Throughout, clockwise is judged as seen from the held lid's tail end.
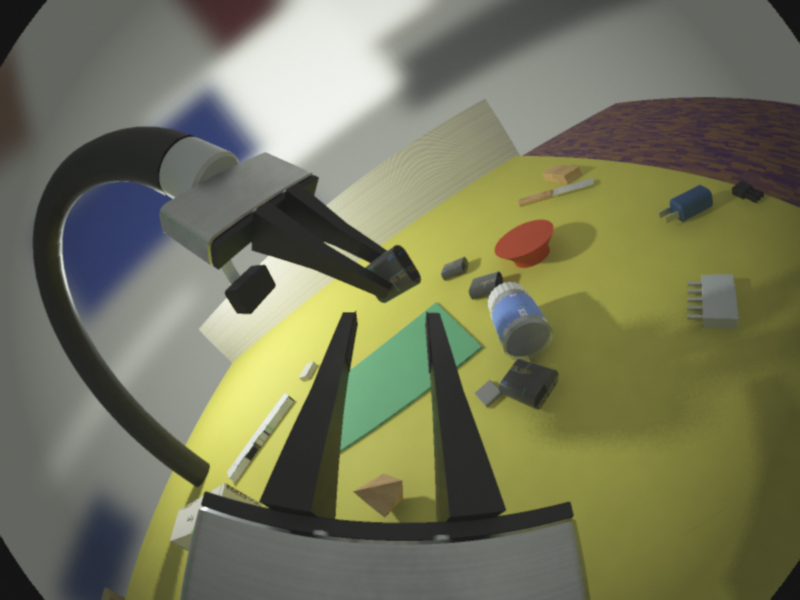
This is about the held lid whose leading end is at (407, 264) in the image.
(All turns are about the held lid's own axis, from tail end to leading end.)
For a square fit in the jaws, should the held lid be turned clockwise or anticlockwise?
Clockwise
